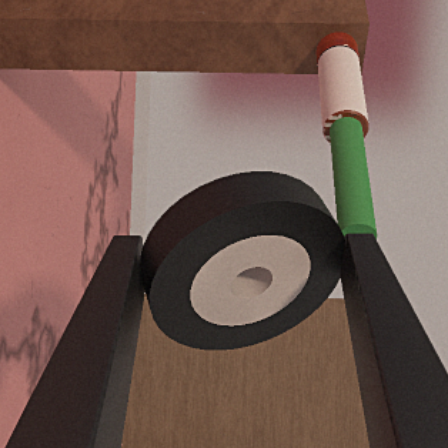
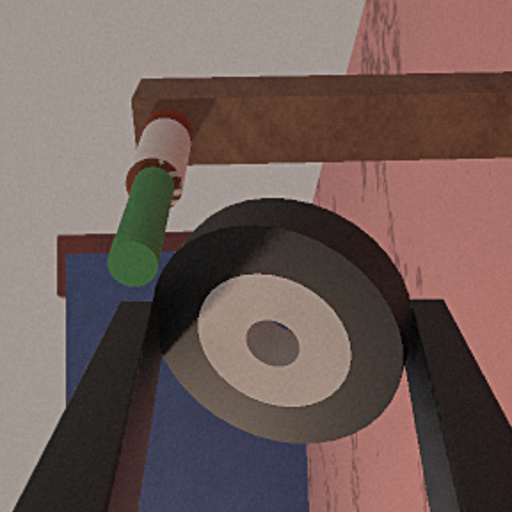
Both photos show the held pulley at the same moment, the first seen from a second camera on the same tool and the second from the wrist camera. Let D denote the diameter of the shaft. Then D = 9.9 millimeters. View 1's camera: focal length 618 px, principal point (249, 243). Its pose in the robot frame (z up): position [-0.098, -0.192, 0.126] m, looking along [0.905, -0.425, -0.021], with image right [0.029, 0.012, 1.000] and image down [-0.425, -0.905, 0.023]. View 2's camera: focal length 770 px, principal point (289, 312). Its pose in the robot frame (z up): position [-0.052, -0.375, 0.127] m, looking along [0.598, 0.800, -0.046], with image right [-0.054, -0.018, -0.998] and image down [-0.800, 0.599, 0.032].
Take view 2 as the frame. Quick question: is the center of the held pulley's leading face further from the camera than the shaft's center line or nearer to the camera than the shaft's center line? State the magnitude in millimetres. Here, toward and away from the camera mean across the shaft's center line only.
further, 2.0 mm
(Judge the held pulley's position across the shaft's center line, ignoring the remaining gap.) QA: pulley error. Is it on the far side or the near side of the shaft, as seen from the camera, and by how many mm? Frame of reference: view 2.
Far side, 2.0 mm
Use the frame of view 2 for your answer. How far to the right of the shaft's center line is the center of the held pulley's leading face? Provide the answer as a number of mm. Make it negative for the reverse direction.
+31.3
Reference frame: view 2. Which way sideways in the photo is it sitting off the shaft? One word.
right
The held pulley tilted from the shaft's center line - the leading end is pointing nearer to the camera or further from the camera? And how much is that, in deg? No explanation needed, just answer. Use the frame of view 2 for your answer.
nearer, 7 degrees
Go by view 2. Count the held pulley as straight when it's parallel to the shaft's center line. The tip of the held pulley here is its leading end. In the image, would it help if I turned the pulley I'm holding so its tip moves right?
No
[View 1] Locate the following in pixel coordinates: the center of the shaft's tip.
(357, 237)
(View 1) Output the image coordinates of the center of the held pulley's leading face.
(236, 249)
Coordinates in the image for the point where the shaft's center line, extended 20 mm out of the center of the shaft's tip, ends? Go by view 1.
(364, 299)
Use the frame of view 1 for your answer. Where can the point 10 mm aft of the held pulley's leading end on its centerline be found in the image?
(249, 278)
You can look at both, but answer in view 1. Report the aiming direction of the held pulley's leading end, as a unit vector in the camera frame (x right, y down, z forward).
[-0.32, -0.66, 0.68]
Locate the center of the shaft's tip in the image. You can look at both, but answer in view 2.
(132, 264)
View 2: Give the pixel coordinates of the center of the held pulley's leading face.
(291, 309)
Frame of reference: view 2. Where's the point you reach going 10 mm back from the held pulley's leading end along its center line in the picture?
(275, 339)
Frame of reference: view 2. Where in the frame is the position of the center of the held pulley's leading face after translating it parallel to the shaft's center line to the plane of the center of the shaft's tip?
(288, 285)
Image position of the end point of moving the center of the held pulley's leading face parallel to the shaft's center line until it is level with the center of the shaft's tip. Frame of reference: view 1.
(238, 219)
